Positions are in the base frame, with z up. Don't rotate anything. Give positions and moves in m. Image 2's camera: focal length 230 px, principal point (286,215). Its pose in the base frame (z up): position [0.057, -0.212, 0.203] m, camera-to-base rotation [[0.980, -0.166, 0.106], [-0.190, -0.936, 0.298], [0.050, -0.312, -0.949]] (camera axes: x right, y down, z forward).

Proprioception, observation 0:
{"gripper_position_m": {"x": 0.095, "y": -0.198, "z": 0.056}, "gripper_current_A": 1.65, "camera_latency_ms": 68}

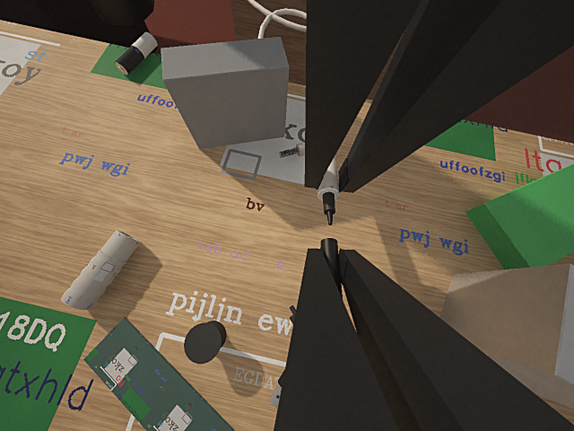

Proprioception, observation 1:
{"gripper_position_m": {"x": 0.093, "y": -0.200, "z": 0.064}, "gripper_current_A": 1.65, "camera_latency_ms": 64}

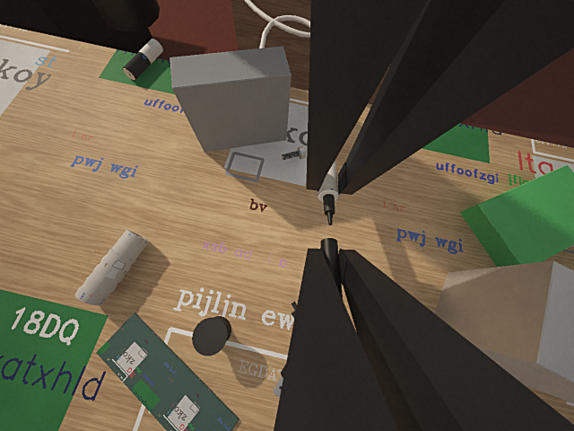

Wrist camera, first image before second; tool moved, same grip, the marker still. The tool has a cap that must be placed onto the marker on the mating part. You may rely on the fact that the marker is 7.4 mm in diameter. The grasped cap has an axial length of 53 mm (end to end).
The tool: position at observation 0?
{"x": 0.095, "y": -0.198, "z": 0.056}
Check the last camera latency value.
64 ms
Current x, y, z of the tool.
{"x": 0.093, "y": -0.200, "z": 0.064}
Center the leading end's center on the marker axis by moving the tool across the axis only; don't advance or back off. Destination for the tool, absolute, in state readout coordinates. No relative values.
{"x": 0.093, "y": -0.198, "z": 0.072}
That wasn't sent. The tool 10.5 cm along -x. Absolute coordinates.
{"x": -0.012, "y": -0.200, "z": 0.064}
